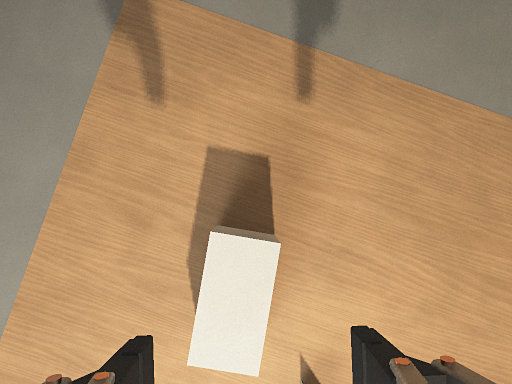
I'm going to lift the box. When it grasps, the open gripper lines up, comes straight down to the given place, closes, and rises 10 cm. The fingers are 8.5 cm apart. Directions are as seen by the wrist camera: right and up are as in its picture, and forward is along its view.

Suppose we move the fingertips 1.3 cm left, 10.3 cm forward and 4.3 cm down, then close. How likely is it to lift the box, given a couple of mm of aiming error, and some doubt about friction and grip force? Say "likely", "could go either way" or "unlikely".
likely

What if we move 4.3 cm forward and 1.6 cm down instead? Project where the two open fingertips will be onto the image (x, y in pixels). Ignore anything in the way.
[178, 353] and [329, 346]

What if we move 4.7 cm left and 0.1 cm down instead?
[44, 369] and [242, 359]

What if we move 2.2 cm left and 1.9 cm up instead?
[101, 320] and [300, 311]

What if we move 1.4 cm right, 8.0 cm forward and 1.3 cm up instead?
[211, 283] and [336, 278]

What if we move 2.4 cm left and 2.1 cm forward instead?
[117, 343] and [290, 335]

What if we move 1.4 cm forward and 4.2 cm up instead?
[163, 259] and [342, 252]
